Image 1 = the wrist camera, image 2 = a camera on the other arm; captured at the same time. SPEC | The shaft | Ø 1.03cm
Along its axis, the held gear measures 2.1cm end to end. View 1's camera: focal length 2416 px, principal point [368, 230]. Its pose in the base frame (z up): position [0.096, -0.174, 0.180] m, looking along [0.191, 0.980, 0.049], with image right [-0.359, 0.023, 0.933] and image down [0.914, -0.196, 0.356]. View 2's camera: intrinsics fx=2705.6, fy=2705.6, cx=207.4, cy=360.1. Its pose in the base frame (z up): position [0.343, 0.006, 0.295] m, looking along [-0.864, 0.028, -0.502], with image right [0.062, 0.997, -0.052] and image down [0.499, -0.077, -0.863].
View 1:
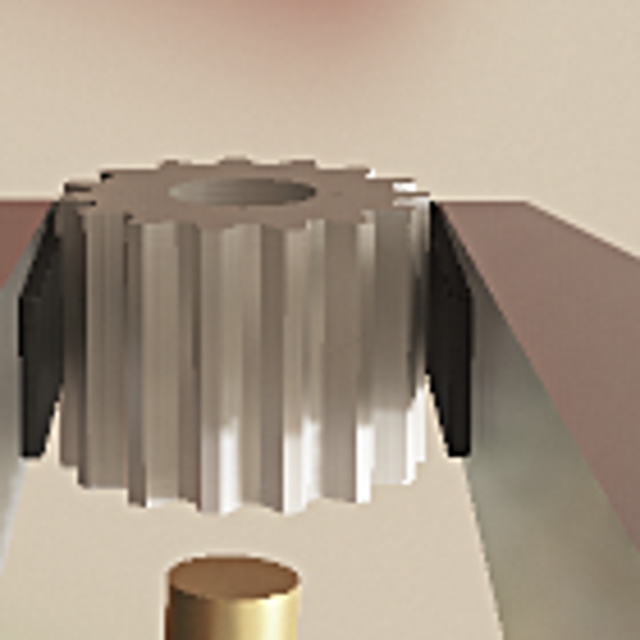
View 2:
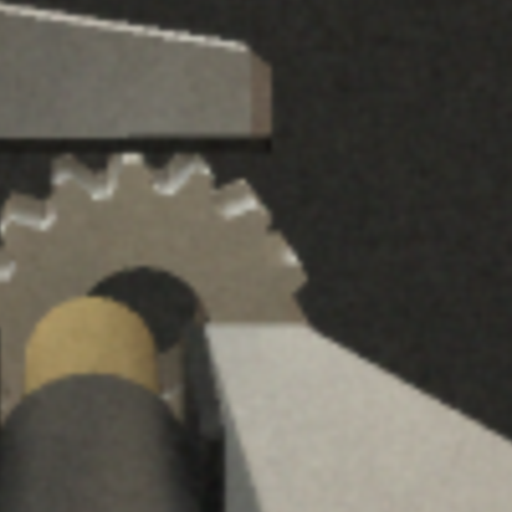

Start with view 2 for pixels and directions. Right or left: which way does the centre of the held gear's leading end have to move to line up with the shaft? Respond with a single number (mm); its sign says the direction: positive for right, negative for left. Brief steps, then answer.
Leading end at [142, 335], shaft at [91, 361]
Gap along the axis ≈ 8.5 mm
Pushed straight on, it lands at [144, 357]
Its miss has a component of 52.9 px right
Scale that way ≈ 12.78 px/mm
Offset = 52.9 / 12.78 = 4.1 mm
Final answer: -4.1
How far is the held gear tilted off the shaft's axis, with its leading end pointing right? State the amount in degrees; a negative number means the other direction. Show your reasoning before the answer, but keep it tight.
Leading end at [142, 335]
20 mm back along its center line: [134, 299]
If it were straight, that would be at [137, 289]
The difference has a component of 2.9 px left
At about 11.29 px/mm, that's 2.9 / 11.29 = 0.3 mm
Its rear end leans asin(0.3 / 20) = 1° that way, so its leading end points right
Final answer: +1
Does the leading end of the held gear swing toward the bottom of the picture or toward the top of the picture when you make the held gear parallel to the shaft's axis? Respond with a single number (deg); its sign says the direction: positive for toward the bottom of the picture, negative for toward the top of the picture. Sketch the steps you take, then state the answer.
Leading end at [142, 335]
20 mm back along its center line: [134, 299]
If it were straight, that would be at [137, 289]
The difference has a component of 9.9 px toward the bottom of the picture
At about 11.08 px/mm, that's 9.9 / 11.08 = 0.9 mm
Its rear end leans asin(0.9 / 20) = 3° that way, so its leading end points toward the top of the picture
Final answer: +3
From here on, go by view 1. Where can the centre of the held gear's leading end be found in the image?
[243, 456]
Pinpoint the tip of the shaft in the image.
[233, 577]
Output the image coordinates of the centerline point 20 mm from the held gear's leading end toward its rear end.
[243, 205]
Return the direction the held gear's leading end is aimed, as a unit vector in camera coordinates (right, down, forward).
[-0.01, 0.98, 0.21]
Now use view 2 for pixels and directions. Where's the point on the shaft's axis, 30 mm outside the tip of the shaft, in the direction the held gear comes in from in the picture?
[90, 290]
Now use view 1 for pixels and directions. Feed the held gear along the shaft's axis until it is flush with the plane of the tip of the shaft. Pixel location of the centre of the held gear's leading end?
[237, 559]
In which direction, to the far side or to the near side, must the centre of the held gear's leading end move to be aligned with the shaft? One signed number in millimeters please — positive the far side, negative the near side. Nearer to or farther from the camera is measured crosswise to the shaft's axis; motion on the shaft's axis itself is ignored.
-4.1
